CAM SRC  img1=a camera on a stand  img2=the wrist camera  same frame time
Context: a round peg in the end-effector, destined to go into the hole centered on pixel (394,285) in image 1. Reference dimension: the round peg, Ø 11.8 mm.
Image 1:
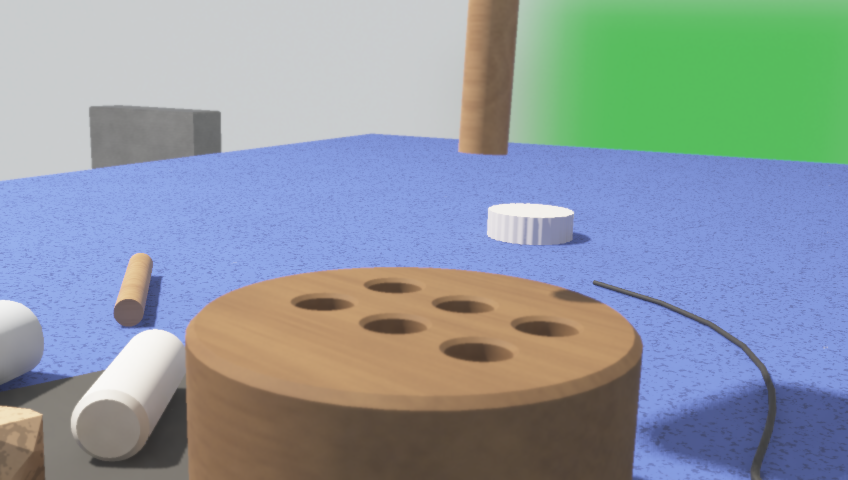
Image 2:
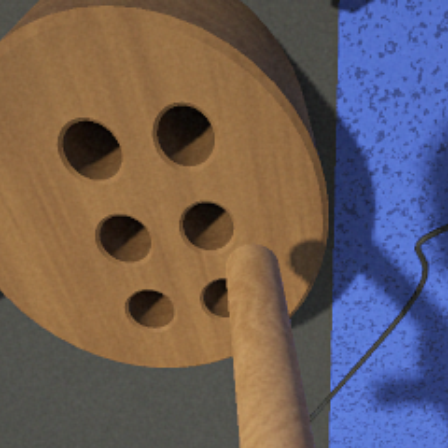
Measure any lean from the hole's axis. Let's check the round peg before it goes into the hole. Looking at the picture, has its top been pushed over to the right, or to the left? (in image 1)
Right
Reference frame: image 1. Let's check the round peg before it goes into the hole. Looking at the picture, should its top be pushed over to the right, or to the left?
Left
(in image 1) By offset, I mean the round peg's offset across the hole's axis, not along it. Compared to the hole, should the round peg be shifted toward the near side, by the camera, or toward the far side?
Toward the far side, 1.8 mm.
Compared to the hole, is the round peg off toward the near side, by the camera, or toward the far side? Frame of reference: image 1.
Toward the near side, 1.8 mm.
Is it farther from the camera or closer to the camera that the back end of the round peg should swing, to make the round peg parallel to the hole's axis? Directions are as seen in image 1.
closer
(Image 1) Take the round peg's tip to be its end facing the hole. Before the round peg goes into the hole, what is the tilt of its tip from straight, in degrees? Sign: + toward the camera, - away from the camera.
+2.0°
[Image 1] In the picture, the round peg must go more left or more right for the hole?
More left
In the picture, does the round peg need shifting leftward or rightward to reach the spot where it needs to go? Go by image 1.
It needs shifting leftward.
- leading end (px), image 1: (482, 153)
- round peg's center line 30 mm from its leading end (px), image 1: (492, 23)
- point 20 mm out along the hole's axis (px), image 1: (396, 205)
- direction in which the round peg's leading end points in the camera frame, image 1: [-0.06, 0.98, 0.17]
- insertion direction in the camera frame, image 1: [-0.03, 0.98, 0.20]
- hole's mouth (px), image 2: (186, 138)
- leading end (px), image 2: (252, 268)
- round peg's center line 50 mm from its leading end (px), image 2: (275, 434)
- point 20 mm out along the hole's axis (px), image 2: (181, 175)
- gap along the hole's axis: 33.5 mm
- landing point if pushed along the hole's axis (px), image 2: (248, 198)
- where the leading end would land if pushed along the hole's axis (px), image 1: (477, 289)
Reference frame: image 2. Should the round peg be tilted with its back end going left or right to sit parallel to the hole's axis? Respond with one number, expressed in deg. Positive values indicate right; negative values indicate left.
-2.6
